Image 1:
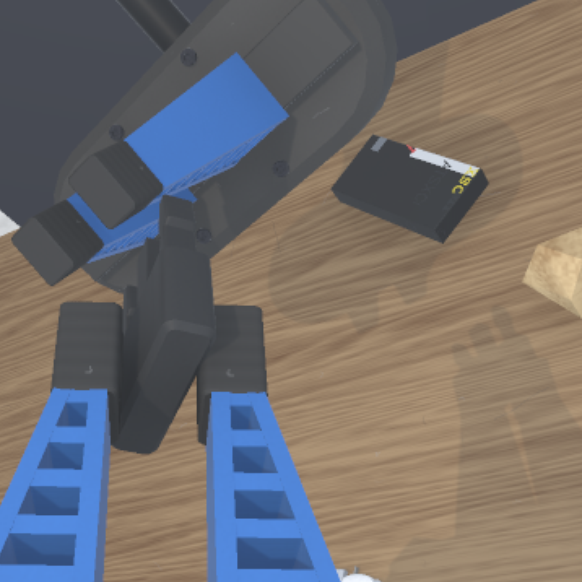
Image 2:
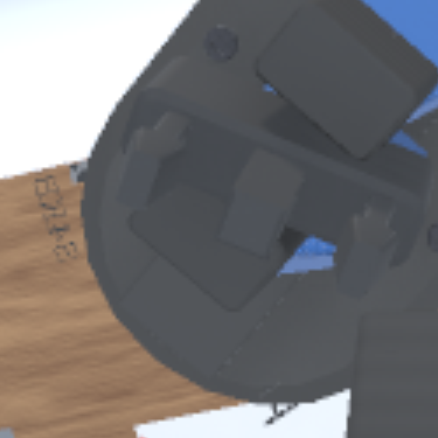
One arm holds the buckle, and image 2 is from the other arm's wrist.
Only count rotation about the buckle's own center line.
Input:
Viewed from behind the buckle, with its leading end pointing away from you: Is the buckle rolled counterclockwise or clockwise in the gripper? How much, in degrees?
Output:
Clockwise, 17.4 degrees

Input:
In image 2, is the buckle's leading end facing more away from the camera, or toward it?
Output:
Toward

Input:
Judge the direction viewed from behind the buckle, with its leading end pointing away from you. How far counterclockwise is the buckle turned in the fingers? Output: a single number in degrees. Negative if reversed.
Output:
-17.4
